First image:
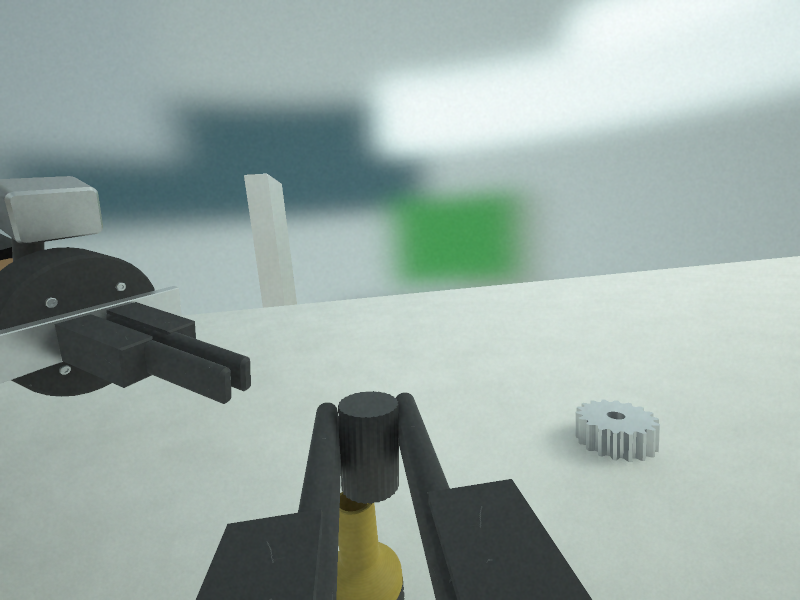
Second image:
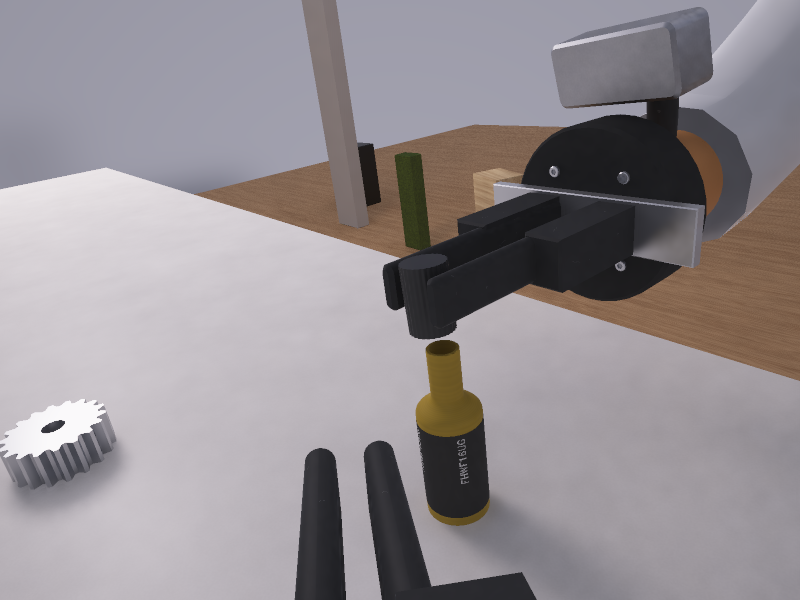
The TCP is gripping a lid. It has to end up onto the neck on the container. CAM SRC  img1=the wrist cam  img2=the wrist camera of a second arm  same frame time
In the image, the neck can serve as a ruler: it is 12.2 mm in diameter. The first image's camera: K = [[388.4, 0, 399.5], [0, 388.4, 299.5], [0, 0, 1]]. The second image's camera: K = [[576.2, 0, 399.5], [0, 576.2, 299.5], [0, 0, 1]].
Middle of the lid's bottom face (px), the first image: (370, 483)
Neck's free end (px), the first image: (353, 499)
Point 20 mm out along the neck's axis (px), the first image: (347, 439)
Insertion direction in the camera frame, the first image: [0.08, 0.98, 0.17]
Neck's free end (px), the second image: (442, 347)
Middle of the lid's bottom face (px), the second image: (433, 329)
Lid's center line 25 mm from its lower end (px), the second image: (423, 263)
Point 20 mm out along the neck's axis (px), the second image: (436, 296)
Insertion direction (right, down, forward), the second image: [0.12, 0.91, 0.40]
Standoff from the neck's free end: 5.3 mm
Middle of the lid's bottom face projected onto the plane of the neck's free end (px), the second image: (434, 341)
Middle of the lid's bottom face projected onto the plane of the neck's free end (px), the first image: (372, 499)
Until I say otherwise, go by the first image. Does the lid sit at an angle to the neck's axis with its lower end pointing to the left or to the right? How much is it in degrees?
Left, 4 degrees
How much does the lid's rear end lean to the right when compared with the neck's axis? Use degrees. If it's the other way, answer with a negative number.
4
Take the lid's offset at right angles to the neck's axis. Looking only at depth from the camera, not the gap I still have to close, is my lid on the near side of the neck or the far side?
It's on the near side.
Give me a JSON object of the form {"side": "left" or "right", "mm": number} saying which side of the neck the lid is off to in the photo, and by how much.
{"side": "right", "mm": 5.4}
